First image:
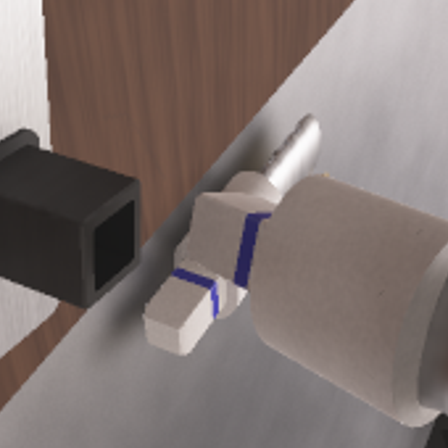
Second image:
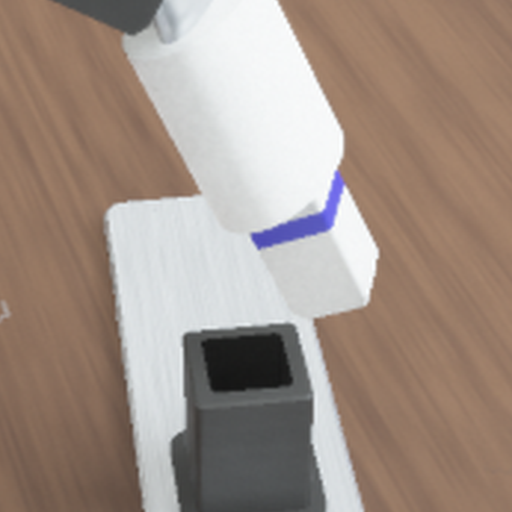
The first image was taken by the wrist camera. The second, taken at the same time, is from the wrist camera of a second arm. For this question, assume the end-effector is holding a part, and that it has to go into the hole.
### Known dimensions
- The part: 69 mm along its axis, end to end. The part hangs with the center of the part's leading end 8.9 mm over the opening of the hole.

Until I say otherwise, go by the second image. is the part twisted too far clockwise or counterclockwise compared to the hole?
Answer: clockwise

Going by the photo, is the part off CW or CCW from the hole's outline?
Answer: It's off 19° CW.

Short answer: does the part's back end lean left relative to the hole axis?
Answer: yes

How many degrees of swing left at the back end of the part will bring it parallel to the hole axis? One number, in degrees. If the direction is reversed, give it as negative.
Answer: -25

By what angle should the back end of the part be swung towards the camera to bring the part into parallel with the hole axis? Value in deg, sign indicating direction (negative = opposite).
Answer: 6

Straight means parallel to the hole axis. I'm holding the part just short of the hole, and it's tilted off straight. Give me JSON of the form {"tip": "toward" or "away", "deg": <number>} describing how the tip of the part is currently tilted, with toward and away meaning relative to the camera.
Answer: {"tip": "toward", "deg": 6}

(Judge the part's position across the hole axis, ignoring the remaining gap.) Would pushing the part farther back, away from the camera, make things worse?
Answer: Yes

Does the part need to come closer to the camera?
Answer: Yes.
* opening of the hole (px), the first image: [114, 245]
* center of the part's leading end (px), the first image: [213, 223]
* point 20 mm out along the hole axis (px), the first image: [247, 291]
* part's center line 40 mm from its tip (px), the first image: [437, 329]
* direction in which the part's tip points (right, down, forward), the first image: [-0.62, -0.36, 0.70]
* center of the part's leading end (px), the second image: [340, 293]
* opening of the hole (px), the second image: [246, 362]
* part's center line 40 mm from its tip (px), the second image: [193, 9]
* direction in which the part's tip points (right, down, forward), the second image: [0.46, 0.78, 0.42]
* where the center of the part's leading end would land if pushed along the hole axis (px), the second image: [338, 350]
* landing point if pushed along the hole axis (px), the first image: [158, 205]
